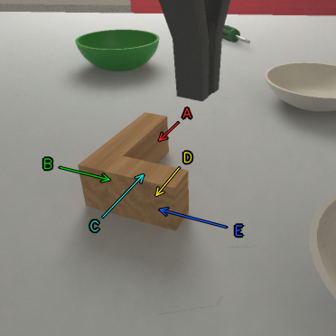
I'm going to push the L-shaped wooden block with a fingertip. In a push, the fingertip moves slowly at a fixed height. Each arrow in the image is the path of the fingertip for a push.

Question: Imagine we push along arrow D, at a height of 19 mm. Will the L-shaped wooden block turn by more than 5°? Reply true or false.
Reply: true

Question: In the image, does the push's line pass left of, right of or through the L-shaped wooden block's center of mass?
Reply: Right of it

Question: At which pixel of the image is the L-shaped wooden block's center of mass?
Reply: (135, 168)
